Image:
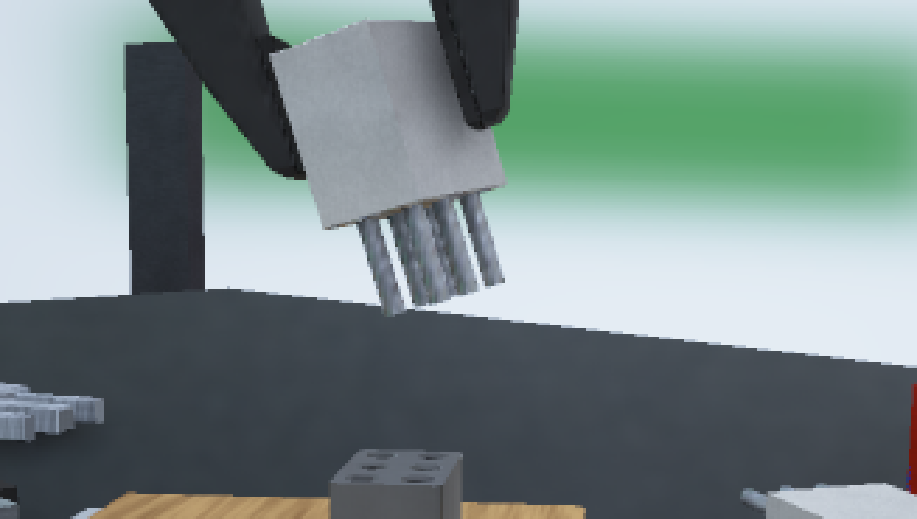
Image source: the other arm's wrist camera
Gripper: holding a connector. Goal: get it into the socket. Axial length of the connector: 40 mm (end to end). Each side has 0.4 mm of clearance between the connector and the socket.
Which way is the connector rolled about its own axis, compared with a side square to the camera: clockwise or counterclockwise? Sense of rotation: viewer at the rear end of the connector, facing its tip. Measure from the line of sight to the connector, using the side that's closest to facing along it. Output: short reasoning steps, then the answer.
Across its tip, its midline runs from (419, 307) to (475, 291)
Square to the camera, that would run from (413, 308) to (479, 290)
So it's rolled about 32° clockwise
So: Clockwise

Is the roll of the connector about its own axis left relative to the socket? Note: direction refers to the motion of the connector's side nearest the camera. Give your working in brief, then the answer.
Across its tip, its midline runs from (419, 307) to (475, 291)
Matched to the socket, that would run from (414, 308) to (479, 290)
So it's rolled about 24° left
So: Yes

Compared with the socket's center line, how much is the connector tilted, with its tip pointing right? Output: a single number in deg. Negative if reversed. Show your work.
Tip at (446, 299)
30 mm back along its center line: (387, 102)
If it were straight, that would be at (448, 94)
The difference has a component of 61.4 px left
At about 6.97 px/mm, that's 61.4 / 6.97 = 8.8 mm
Its rear end leans asin(8.8 / 30) = 17° that way, so its tip points right
So: 17

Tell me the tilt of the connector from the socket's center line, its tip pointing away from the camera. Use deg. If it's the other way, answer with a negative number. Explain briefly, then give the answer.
If it were straight, the connector would be seen about 84° from end-on
It's seen about 89° from end-on
Its rear end leans 89 - 84 = 5° away from the camera, so its tip points towards the camera
So: -5

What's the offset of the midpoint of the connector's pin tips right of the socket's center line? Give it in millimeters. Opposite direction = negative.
6.8

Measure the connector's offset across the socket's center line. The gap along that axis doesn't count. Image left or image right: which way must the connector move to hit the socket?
Image left

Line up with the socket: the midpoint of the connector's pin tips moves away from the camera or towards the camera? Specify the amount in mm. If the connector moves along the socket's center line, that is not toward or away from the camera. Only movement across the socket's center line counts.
2.1 mm towards

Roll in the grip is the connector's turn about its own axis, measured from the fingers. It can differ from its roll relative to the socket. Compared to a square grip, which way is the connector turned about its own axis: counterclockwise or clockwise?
Clockwise
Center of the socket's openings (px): (399, 466)
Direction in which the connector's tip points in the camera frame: [0.27, 0.95, 0.13]
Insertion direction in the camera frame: [-0.04, 0.99, 0.16]
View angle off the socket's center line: 78 deg
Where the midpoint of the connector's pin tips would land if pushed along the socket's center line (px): (445, 463)
